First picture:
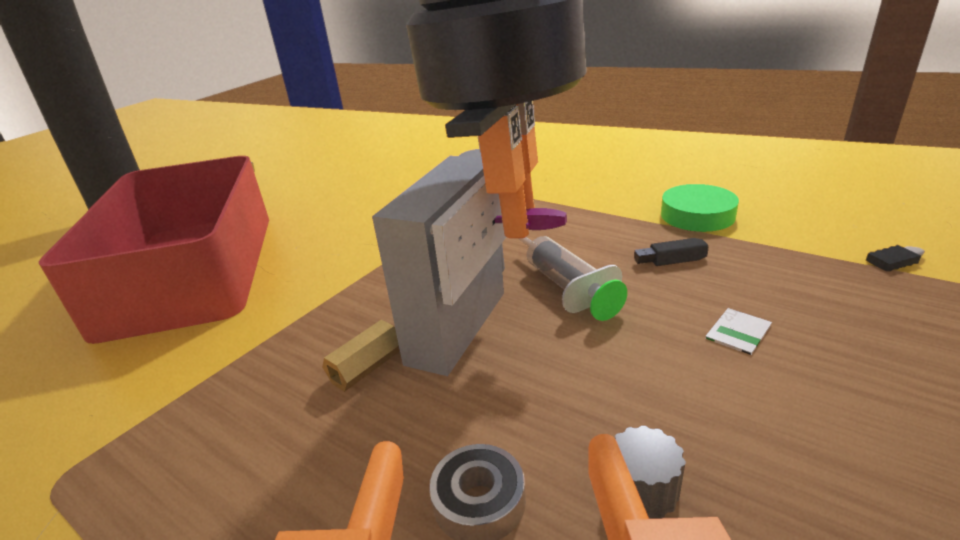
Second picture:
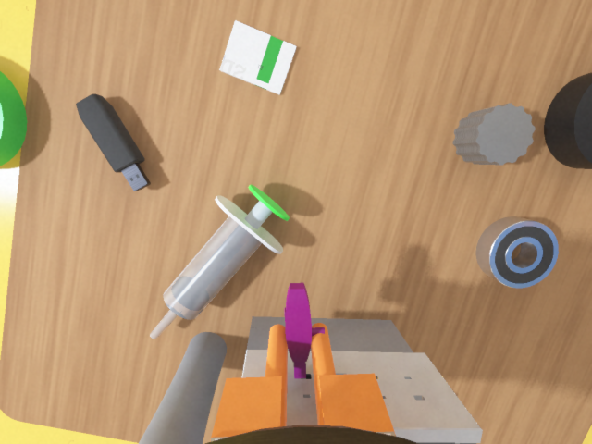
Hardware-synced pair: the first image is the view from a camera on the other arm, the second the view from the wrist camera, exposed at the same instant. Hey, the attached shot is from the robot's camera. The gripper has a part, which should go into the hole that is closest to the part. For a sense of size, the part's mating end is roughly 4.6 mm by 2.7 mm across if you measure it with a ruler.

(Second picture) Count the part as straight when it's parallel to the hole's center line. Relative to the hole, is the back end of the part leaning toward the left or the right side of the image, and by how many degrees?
Toward the left side, 4 degrees

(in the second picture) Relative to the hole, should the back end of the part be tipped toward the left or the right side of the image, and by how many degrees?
Toward the right side, 4 degrees

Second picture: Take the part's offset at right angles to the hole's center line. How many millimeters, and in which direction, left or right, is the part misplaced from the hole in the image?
1.7 mm, left

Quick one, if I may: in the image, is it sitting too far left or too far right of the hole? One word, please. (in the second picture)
left

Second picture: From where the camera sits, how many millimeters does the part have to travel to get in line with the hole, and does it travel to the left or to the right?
1.7 mm, to the right

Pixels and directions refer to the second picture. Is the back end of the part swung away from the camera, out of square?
No

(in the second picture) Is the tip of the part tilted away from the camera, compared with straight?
Yes

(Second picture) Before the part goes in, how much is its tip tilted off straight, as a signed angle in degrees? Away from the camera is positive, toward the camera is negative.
+5°
